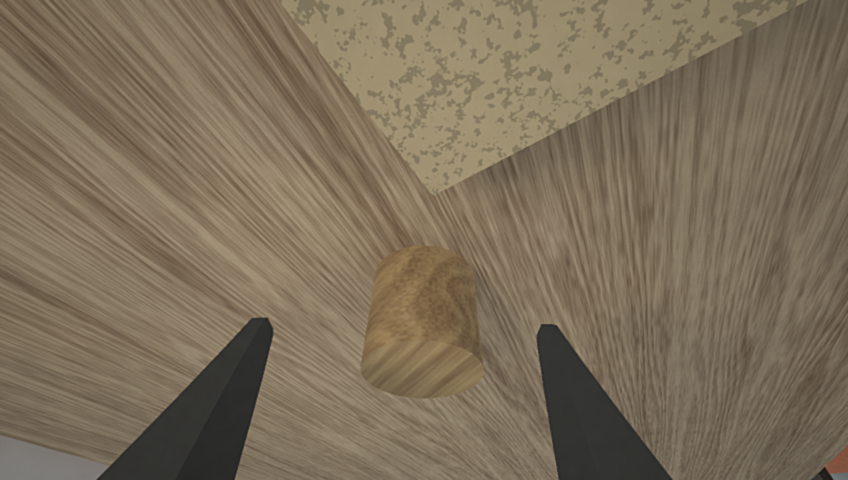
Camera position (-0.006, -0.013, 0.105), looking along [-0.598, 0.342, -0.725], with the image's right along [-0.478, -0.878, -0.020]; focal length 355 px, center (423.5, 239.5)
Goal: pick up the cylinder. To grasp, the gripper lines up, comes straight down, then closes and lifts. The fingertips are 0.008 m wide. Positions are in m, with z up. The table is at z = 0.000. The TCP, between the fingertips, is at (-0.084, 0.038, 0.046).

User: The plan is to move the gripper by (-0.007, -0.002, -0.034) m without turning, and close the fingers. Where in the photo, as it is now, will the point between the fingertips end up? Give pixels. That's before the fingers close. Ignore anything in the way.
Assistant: (422, 258)

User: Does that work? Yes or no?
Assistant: No
